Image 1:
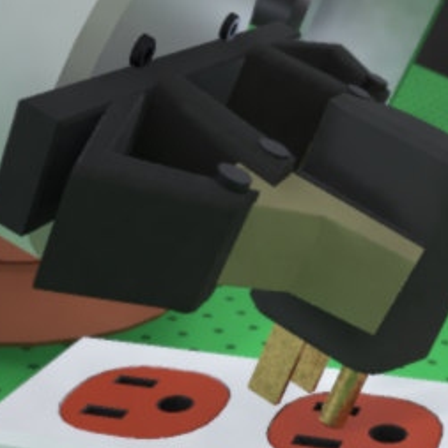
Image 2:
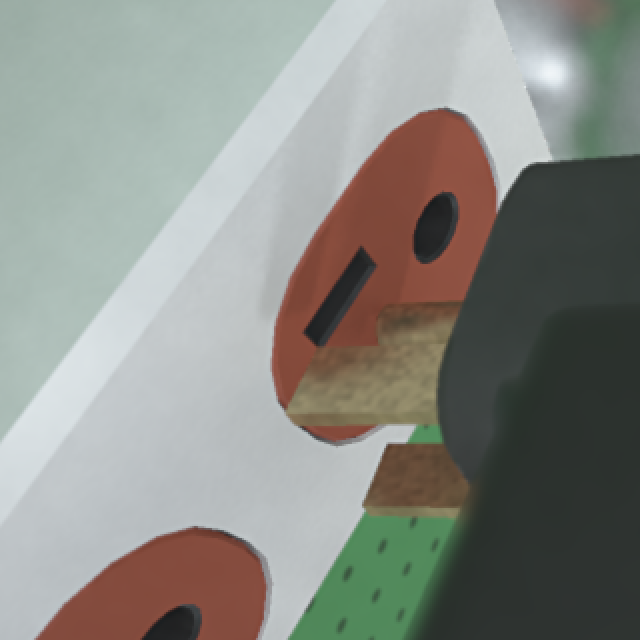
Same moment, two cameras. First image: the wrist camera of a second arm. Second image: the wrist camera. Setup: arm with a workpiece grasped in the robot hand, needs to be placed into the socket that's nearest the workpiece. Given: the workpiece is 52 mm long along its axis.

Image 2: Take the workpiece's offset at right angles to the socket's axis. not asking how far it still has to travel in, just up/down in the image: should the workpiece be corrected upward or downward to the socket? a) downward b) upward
b
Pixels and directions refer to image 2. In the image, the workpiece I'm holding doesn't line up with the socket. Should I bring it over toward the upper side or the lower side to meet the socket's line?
upper
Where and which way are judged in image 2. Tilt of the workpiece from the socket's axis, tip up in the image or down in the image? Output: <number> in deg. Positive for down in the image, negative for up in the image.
23
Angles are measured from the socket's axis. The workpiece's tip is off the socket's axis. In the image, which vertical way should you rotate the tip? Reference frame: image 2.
Up
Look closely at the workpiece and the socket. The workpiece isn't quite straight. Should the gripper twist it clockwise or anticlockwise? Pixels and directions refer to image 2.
anticlockwise
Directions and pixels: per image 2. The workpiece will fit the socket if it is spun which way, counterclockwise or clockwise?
counterclockwise
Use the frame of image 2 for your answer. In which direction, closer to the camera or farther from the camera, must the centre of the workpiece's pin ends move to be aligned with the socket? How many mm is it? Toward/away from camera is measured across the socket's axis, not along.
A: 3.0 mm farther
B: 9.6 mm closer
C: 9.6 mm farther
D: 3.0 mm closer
A
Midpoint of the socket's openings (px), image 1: (355, 429)
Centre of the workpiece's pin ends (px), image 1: (303, 406)
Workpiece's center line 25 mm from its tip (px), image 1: (361, 281)
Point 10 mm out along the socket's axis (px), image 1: (356, 377)
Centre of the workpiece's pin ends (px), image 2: (363, 384)
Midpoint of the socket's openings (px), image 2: (401, 281)
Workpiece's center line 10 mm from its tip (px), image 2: (472, 382)
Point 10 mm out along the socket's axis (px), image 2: (498, 323)
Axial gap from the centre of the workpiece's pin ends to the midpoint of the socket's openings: 2.7 mm
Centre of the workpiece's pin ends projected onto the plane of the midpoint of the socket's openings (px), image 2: (336, 371)
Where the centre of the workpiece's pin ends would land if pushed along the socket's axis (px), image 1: (303, 419)
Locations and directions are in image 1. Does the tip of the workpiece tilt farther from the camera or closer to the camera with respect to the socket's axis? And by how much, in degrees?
4° closer
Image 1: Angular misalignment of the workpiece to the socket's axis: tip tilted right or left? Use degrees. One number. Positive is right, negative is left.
-23
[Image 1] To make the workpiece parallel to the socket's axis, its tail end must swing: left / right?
Left
